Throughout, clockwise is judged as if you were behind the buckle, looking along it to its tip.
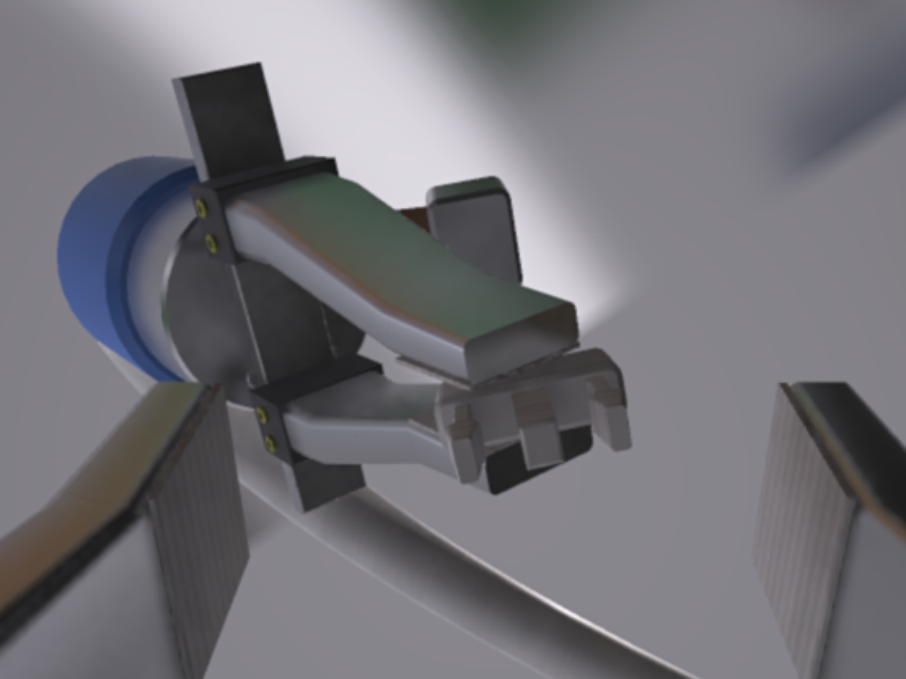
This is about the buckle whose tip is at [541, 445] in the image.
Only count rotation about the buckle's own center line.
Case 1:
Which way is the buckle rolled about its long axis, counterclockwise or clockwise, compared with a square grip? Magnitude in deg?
Clockwise, 2°
